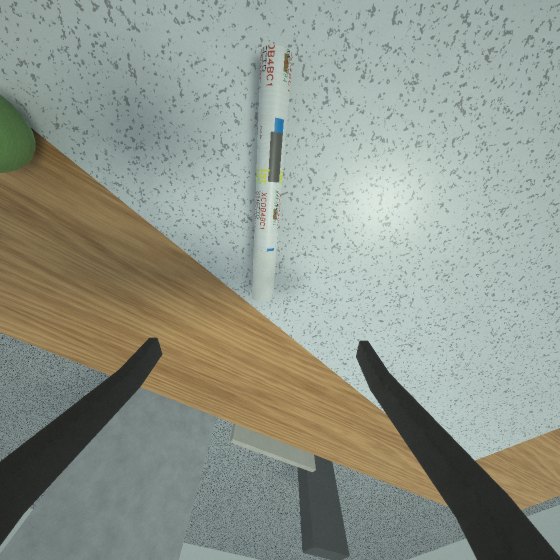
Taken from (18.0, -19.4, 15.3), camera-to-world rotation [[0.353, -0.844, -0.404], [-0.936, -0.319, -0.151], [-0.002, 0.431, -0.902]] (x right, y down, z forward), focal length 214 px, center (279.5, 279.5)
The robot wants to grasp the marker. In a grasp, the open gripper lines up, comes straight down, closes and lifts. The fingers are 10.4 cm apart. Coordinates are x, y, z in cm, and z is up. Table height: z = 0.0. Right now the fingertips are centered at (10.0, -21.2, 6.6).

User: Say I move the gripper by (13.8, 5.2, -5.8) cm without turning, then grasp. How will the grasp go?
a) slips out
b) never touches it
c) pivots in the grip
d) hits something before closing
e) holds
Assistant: b

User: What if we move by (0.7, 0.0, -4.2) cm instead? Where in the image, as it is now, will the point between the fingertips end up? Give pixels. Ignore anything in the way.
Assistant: (267, 296)

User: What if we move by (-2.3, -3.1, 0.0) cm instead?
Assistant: (296, 389)

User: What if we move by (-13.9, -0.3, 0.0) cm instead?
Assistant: (208, 474)

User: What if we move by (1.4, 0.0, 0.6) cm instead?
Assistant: (267, 335)

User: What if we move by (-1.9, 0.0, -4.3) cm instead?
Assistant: (256, 324)

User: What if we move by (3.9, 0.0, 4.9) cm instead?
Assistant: (291, 376)

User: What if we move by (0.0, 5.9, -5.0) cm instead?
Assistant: (185, 273)

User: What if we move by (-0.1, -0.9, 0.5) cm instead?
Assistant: (274, 361)
